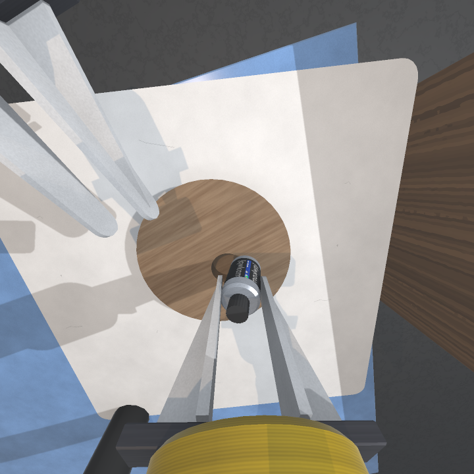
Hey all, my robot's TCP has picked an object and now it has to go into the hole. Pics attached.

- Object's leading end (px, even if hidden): (245, 268)
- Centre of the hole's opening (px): (227, 268)
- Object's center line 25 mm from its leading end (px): (242, 283)
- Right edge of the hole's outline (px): (243, 267)
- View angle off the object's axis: 30.6°
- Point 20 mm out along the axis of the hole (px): (226, 278)
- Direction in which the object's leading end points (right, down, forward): [0.14, -0.33, 0.93]
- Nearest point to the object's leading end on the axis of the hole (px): (227, 271)
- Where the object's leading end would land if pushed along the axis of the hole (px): (245, 265)
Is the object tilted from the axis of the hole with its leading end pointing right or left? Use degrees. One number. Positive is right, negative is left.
9.8
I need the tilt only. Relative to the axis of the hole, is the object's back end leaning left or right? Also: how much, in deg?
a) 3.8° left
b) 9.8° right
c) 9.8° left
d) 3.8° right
c
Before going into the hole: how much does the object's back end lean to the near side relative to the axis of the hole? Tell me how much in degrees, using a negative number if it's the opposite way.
-2.3
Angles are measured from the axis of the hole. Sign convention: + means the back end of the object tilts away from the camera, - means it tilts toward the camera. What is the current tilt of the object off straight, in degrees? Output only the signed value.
+2.3
